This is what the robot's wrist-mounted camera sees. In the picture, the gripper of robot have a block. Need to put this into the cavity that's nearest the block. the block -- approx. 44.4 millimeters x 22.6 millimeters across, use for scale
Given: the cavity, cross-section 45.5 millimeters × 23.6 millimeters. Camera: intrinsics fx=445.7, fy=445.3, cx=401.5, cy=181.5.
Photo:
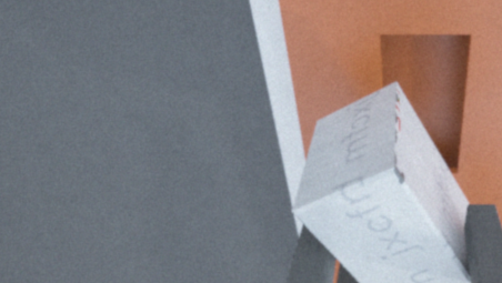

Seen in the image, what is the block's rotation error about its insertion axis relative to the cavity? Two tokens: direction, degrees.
anticlockwise 28.3

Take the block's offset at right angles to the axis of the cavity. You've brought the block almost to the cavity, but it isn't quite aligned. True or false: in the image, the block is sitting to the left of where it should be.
True

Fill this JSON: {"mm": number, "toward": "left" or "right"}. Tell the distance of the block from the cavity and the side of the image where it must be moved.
{"mm": 7.1, "toward": "right"}

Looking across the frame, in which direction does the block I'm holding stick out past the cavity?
To the left.

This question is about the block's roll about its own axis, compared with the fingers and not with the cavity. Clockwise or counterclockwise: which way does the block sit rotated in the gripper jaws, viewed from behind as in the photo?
Counterclockwise

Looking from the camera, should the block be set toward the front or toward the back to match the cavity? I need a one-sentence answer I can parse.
It should be set toward the front.

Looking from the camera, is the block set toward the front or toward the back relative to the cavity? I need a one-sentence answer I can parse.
It is set toward the back.

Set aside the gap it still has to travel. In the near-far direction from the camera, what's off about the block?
It's too far from the camera.
